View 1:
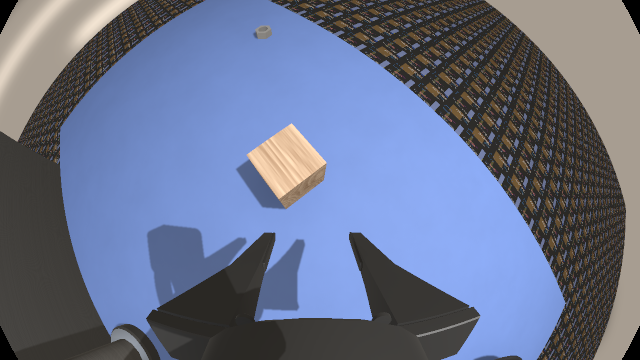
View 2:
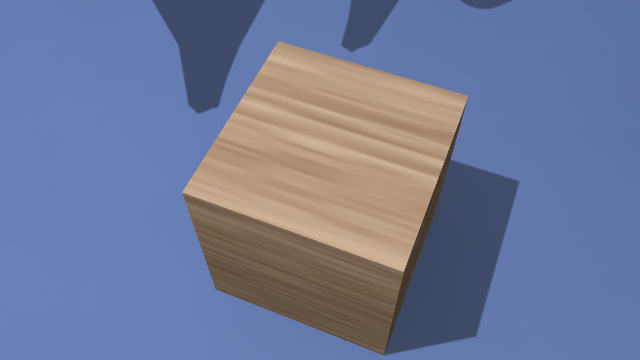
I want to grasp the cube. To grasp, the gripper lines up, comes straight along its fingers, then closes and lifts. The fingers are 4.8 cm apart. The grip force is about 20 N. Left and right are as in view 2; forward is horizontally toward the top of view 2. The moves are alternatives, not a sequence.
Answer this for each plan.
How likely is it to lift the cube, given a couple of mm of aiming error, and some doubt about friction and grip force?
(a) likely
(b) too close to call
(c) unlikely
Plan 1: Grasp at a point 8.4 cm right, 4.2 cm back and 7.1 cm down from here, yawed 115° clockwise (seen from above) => c
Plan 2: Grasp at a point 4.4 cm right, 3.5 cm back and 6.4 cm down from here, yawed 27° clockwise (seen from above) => c
